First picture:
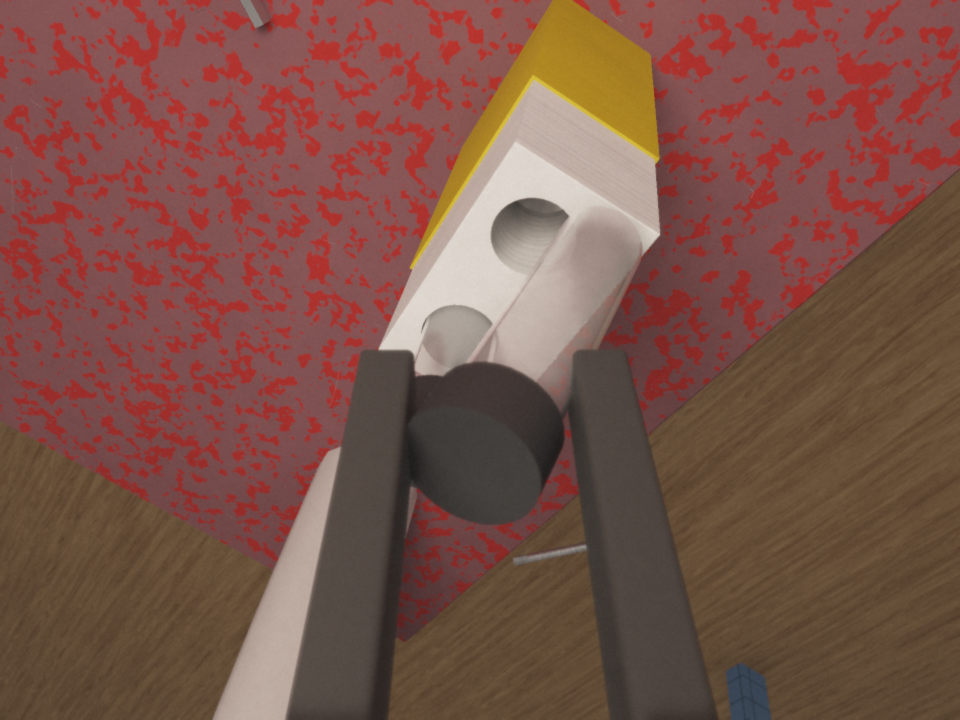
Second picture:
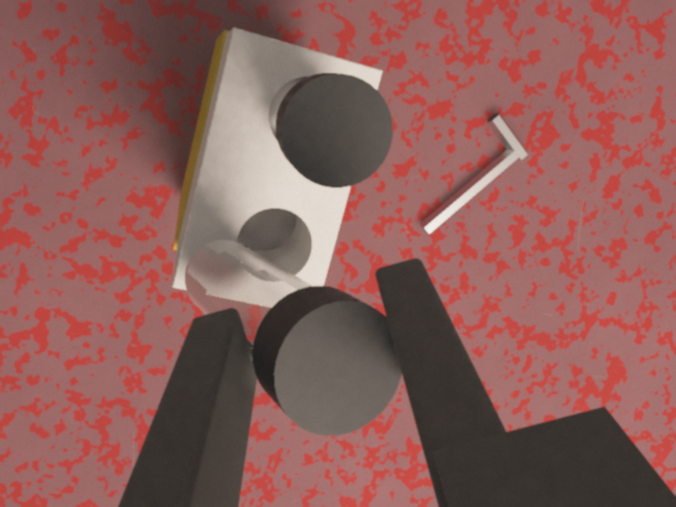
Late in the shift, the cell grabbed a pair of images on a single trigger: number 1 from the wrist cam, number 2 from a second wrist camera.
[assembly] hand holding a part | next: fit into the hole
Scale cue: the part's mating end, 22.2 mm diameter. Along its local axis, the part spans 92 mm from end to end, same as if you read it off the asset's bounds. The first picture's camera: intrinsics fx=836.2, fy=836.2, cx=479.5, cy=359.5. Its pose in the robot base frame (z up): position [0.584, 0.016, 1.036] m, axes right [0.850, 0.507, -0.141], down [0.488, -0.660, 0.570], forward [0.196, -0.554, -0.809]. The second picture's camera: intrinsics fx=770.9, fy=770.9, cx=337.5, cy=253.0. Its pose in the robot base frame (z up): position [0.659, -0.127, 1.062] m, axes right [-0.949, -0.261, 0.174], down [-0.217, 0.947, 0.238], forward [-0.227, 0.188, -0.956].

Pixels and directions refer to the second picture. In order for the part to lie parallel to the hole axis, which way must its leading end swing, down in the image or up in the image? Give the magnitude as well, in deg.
Up, 3°
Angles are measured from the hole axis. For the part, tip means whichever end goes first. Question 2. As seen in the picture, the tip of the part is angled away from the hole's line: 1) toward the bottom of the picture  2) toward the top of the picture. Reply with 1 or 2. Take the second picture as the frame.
1
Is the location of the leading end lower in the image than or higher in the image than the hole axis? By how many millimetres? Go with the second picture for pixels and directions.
Lower, 7.2 mm
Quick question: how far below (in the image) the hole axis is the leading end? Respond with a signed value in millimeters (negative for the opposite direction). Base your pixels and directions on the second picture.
7.2
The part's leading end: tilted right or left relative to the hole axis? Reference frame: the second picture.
Left
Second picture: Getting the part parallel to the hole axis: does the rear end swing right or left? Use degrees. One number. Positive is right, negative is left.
-13
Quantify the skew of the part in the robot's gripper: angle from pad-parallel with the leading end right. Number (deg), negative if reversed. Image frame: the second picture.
-21
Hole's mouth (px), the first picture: (533, 237)
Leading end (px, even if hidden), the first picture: (600, 244)
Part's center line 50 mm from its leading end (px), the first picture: (541, 344)
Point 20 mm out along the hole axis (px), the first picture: (526, 273)
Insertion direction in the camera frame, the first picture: [0.14, -0.57, 0.81]
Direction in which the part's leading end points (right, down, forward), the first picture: [0.36, -0.53, 0.76]
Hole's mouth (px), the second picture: (274, 245)
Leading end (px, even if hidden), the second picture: (221, 275)
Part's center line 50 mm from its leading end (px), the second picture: (273, 316)
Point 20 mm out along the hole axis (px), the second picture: (281, 261)
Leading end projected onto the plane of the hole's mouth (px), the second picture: (220, 270)
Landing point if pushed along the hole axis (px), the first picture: (601, 233)
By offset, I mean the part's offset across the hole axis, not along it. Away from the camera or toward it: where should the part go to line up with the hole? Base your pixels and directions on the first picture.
Away from it
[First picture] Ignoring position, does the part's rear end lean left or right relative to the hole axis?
Left
